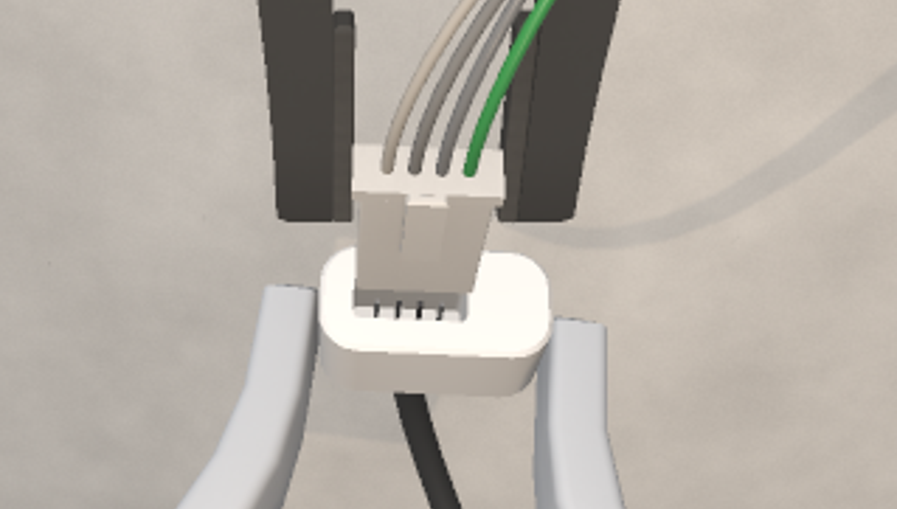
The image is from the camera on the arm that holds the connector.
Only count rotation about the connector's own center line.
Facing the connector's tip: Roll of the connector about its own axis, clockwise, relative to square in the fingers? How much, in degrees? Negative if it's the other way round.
-3
